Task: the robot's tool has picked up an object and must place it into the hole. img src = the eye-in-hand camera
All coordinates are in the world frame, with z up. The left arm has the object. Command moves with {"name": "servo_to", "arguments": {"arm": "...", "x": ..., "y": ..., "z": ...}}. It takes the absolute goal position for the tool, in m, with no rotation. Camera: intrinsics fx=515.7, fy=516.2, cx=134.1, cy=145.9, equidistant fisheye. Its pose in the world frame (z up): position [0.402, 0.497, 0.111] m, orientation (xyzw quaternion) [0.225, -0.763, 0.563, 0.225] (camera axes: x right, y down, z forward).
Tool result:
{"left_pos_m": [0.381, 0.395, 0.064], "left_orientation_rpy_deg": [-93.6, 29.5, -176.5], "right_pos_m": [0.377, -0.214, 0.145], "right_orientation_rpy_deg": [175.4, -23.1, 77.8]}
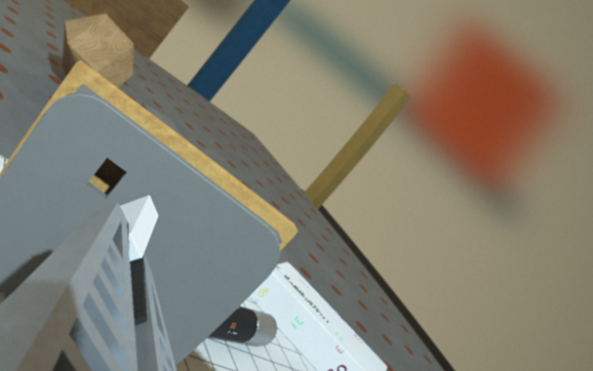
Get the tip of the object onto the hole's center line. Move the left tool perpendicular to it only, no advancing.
{"name": "servo_to", "arguments": {"arm": "left", "x": 0.391, "y": 0.395, "z": 0.059}}
